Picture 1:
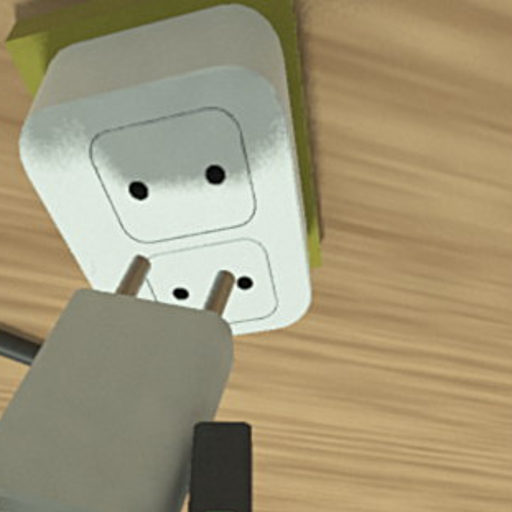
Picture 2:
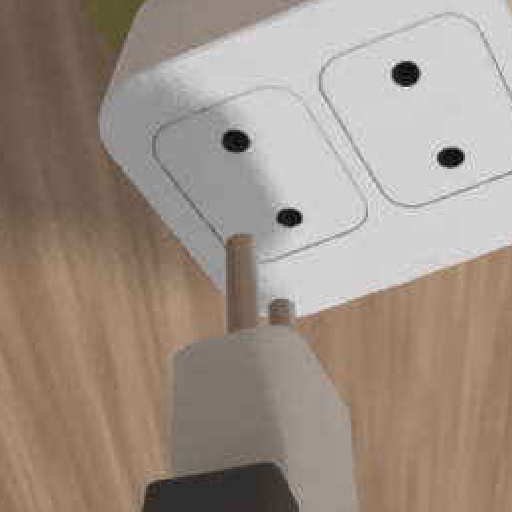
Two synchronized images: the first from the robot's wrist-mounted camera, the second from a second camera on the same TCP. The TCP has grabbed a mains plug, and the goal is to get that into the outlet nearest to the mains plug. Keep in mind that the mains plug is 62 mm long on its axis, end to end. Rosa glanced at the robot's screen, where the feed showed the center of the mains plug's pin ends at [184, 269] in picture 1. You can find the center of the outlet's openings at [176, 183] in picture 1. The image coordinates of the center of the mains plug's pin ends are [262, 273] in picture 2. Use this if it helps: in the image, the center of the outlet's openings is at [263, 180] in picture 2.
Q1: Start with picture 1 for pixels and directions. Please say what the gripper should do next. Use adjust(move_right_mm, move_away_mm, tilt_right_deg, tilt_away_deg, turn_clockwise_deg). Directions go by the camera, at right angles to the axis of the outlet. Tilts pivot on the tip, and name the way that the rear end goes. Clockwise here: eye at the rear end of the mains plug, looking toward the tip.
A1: adjust(-4.0, -2.3, 13, -6, -12)

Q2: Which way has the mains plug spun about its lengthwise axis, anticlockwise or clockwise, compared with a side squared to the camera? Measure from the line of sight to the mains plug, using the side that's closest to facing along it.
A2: anticlockwise

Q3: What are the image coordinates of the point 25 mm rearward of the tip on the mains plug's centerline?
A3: [144, 355]

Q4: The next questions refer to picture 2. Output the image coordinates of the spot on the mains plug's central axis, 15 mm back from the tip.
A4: [266, 365]

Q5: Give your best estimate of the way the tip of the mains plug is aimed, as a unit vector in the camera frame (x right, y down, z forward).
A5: [-0.14, -0.76, 0.64]

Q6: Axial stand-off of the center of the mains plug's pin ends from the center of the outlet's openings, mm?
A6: 26.7 mm

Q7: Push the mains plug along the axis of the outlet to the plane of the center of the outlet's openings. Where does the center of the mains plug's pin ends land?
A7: [275, 162]

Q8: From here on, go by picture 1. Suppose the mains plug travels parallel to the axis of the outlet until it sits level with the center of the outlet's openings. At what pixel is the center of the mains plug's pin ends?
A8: [192, 195]

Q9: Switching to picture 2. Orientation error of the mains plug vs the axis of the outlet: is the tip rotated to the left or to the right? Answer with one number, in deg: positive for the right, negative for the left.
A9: -8
